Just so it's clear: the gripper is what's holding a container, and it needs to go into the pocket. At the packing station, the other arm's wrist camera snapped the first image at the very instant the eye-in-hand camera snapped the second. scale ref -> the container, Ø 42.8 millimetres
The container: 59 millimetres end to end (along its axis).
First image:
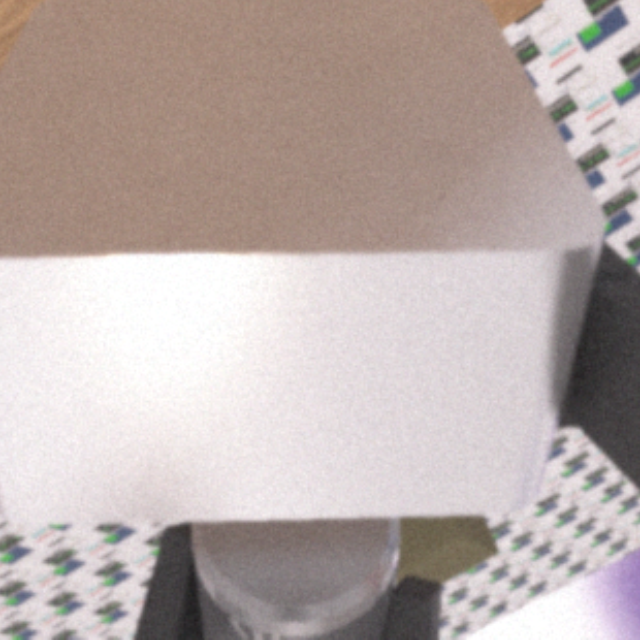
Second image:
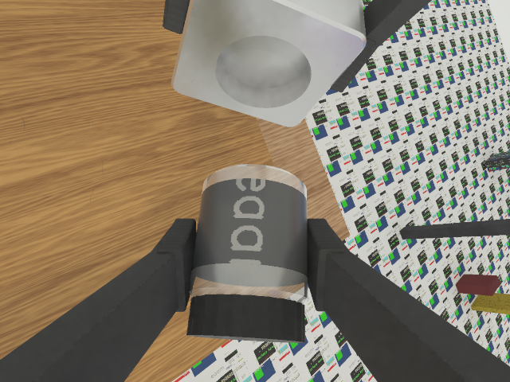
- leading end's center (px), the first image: (295, 513)
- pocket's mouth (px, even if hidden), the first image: (286, 316)
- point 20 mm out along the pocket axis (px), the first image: (286, 400)
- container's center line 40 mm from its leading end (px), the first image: (298, 620)
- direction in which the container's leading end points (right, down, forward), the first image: [-0.02, -0.84, -0.54]
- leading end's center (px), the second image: (255, 187)
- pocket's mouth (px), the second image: (262, 76)
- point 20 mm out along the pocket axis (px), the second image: (260, 109)
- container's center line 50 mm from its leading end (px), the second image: (247, 313)
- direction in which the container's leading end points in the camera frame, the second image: [0.06, -0.90, 0.42]
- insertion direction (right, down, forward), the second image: [0.08, -0.90, 0.44]
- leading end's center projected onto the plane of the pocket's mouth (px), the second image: (263, 82)
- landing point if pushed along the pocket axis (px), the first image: (298, 301)
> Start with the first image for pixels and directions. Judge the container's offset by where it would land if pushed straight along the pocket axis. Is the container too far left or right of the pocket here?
right
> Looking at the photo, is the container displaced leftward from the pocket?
No
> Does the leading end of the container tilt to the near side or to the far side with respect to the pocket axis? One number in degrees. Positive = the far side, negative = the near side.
-0.6
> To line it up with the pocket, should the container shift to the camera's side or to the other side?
the camera's side
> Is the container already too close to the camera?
No
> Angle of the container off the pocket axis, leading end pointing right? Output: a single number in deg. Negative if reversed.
-1.4
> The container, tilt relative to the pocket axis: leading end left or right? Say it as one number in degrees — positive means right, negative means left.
-1.4
